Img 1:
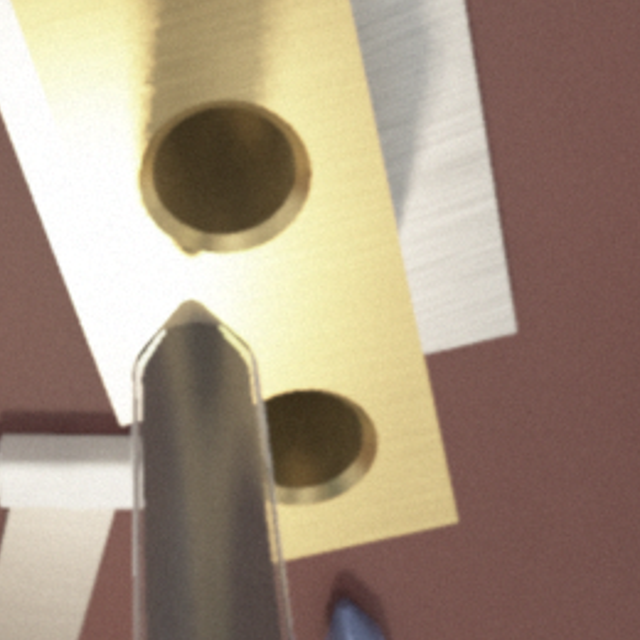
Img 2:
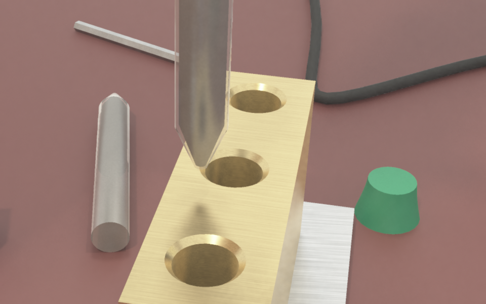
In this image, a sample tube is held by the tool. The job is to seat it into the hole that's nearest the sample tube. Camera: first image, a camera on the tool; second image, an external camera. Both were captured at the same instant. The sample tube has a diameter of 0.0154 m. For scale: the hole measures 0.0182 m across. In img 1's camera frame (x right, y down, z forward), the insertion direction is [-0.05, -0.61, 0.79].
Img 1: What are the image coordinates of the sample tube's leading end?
(190, 310)
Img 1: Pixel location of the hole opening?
(225, 179)
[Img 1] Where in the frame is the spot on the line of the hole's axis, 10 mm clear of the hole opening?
(229, 220)
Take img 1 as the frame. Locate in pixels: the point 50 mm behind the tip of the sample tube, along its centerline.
(210, 590)
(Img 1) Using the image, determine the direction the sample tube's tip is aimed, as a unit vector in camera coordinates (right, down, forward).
[-0.05, -0.61, 0.79]
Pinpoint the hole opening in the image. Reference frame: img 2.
(234, 167)
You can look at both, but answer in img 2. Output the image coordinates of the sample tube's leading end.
(200, 165)
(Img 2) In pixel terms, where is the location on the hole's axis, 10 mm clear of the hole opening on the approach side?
(235, 140)
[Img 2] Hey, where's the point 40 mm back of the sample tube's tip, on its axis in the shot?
(203, 43)
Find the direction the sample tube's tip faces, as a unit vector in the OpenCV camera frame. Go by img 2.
[-0.04, 0.84, 0.55]
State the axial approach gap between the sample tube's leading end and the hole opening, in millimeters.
7.6 mm
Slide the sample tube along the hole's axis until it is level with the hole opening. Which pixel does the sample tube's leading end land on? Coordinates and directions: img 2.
(200, 187)
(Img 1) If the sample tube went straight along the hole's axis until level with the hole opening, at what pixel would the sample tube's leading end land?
(188, 278)
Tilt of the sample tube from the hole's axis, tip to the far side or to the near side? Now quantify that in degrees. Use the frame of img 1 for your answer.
0°
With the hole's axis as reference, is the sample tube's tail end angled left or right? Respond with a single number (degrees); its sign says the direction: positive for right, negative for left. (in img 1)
0
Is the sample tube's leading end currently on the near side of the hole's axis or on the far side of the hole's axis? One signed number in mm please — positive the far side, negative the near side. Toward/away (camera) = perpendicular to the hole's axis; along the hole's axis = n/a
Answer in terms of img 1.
14.0
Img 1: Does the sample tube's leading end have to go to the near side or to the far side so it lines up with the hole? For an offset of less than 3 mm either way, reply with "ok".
near side
